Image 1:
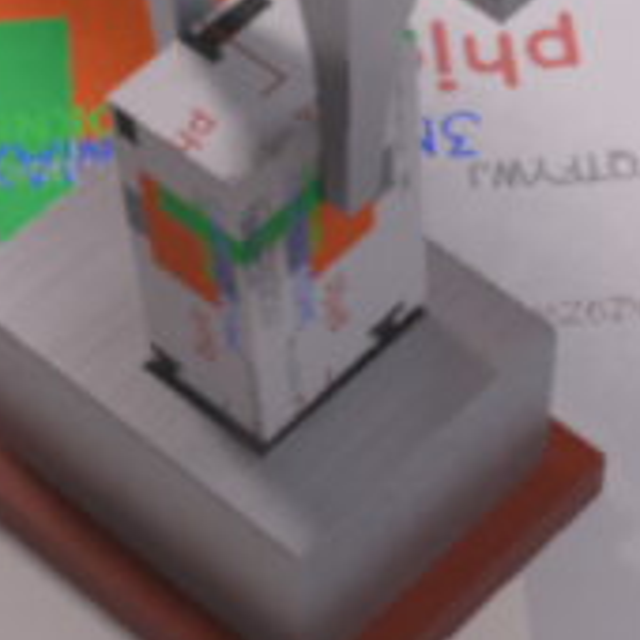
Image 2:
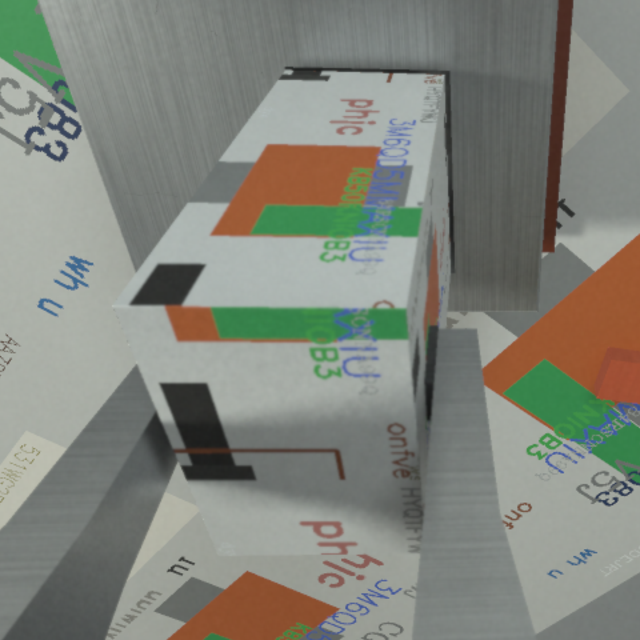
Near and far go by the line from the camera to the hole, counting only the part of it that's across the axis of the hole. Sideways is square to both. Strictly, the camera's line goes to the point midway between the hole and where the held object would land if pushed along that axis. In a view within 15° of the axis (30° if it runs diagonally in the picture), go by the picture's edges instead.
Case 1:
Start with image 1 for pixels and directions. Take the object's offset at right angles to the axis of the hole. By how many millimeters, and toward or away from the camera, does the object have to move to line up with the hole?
1 mm toward the camera.
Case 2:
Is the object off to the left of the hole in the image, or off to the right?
It's off to the right.
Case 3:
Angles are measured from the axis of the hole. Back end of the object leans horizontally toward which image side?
Left
